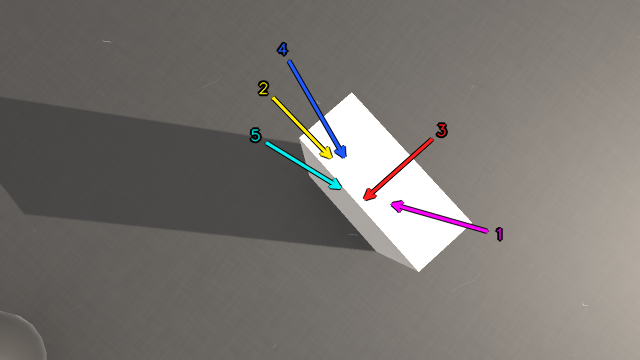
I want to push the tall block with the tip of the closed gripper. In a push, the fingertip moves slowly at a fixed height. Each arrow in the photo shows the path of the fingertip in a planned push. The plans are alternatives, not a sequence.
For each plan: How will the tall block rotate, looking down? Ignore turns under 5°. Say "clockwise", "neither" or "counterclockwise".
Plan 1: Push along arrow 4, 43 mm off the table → neither
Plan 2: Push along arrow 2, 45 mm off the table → neither
